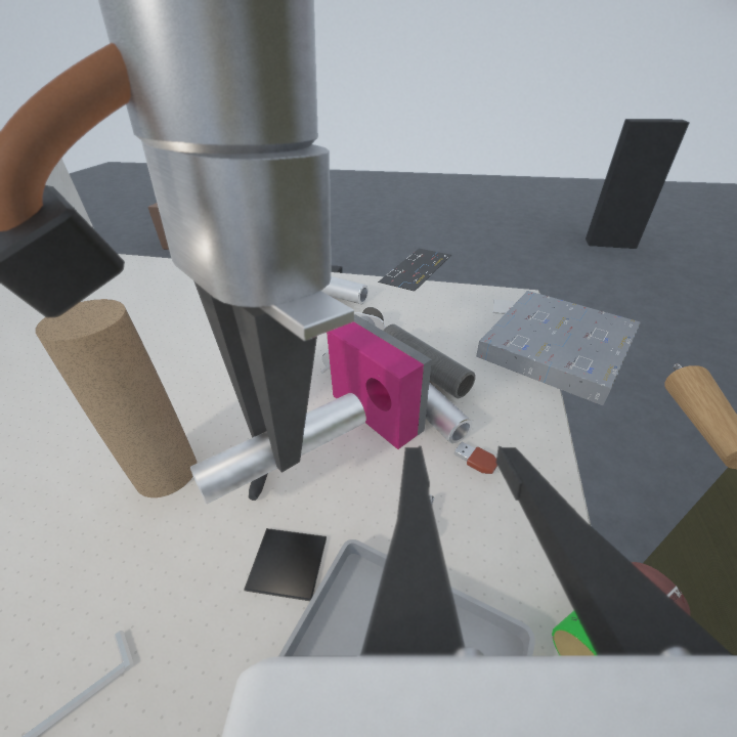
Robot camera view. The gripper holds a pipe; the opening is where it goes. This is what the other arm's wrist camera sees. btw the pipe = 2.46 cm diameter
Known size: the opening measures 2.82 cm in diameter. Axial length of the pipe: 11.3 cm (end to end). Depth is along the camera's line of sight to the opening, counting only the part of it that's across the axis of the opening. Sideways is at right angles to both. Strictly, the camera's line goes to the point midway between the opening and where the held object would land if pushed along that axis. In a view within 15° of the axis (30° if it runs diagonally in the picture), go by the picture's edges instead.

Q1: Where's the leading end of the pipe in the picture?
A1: (356,408)

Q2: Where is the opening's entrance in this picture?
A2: (378,394)

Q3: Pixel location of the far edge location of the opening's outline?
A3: (370,399)

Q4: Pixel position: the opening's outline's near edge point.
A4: (386,389)

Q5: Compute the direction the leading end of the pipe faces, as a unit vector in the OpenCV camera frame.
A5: [0.82, -0.36, 0.44]

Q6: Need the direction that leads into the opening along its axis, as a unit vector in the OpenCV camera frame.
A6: [0.75, -0.42, 0.51]

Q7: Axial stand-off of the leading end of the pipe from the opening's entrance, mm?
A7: 22 mm

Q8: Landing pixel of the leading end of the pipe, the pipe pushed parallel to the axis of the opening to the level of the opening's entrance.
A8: (378,394)

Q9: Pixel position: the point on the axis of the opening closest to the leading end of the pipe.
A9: (356,408)

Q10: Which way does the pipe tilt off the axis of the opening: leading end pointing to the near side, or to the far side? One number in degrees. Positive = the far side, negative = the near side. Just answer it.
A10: -4

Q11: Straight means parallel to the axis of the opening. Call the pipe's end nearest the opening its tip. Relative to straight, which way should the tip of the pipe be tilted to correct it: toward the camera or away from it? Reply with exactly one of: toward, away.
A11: away

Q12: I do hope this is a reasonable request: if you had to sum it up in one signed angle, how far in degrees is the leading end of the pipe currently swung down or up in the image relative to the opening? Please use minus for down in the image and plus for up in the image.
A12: -5°

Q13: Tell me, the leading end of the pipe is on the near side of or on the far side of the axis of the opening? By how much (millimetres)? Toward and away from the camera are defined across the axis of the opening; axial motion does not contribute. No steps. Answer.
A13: 0 mm
